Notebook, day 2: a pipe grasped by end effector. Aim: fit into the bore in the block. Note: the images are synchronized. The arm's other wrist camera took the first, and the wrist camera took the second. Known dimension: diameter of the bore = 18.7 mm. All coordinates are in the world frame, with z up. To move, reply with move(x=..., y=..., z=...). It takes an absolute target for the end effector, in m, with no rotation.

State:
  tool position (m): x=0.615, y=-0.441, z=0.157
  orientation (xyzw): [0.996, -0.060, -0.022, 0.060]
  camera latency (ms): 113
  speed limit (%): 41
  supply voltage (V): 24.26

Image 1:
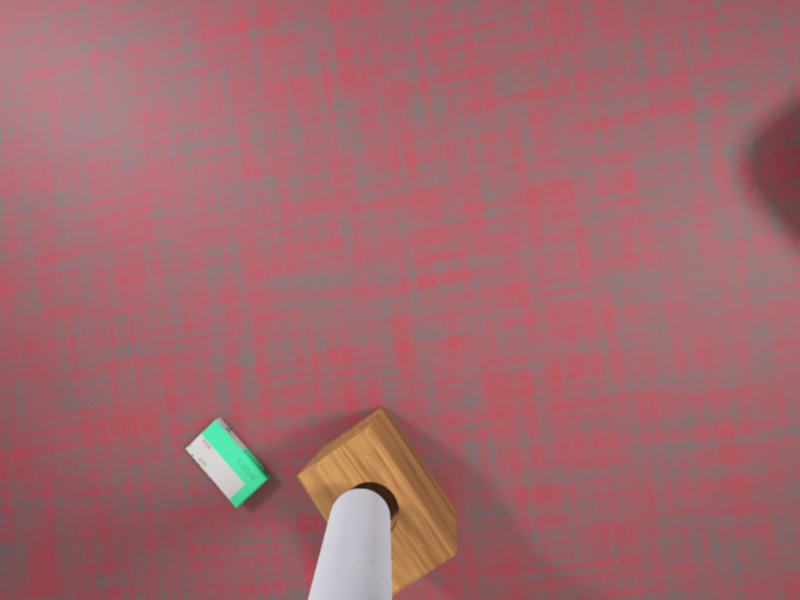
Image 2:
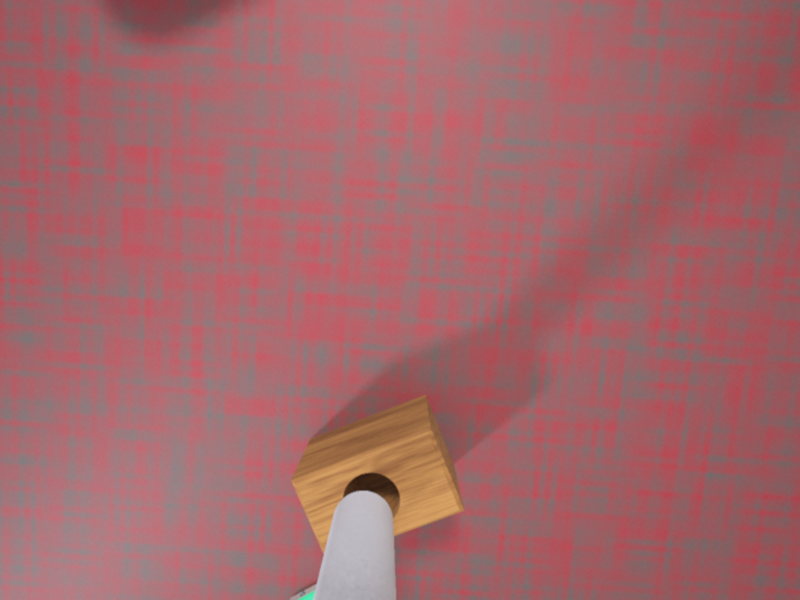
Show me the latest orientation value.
[0.996, -0.060, -0.022, 0.060]
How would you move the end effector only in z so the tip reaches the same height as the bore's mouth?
move(x=0.615, y=-0.441, z=0.146)
